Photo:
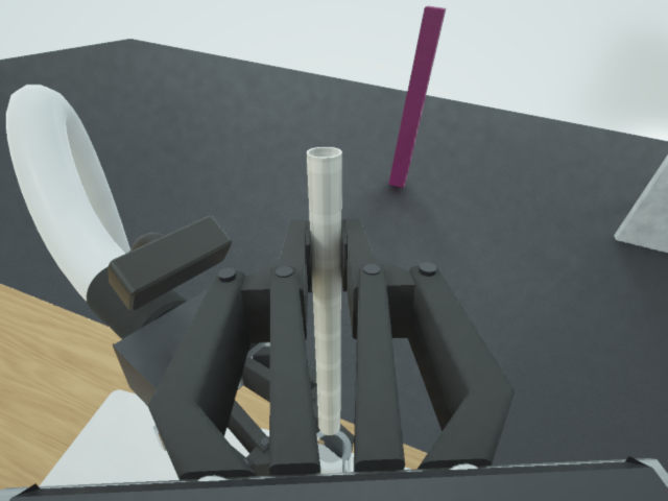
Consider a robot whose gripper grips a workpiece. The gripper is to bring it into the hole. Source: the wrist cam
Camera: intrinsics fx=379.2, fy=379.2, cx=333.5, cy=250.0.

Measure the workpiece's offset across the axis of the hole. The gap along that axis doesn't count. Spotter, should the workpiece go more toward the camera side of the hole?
No

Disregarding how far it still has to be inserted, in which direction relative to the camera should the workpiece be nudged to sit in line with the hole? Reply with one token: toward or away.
away

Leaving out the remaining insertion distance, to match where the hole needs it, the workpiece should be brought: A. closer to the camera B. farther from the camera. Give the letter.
B
